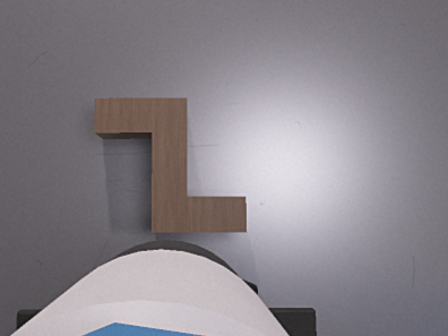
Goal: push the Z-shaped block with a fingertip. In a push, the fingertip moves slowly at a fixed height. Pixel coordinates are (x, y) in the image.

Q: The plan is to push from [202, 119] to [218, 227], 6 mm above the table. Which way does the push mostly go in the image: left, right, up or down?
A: down

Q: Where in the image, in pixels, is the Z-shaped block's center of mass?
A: [170, 165]

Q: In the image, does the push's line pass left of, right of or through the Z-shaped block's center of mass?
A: Right of it

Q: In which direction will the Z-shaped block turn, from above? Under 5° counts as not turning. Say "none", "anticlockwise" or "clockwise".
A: clockwise
